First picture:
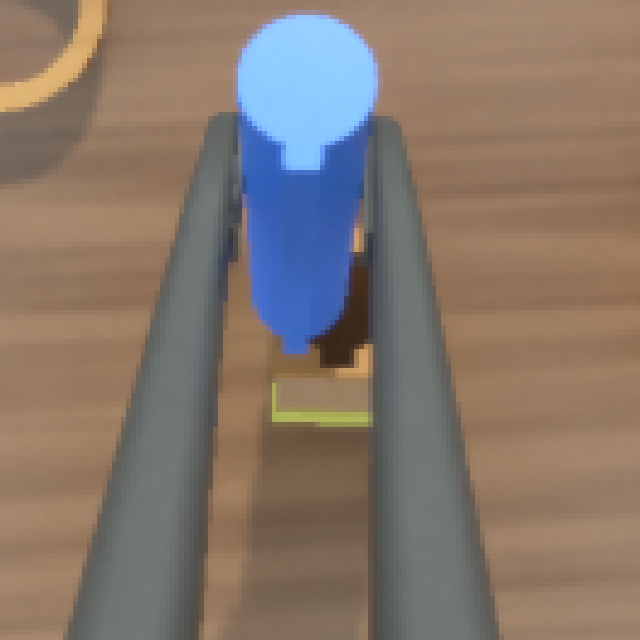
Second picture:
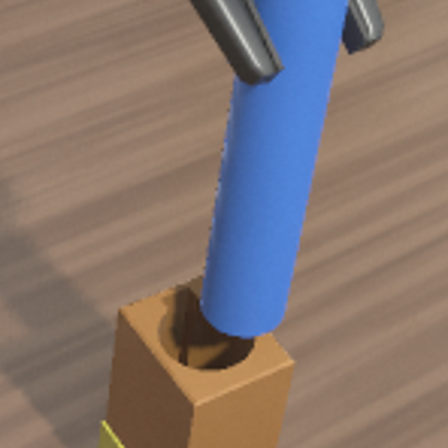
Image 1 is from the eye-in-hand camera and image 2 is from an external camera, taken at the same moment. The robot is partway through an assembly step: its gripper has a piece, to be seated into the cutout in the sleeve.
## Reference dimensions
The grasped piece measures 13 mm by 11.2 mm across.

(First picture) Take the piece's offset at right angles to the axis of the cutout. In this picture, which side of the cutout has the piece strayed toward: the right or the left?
It has strayed toward the left.

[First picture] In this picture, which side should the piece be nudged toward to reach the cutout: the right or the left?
It should be nudged toward the right.

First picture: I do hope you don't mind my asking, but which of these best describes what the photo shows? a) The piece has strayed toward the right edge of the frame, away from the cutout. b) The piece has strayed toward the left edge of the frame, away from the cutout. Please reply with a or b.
b
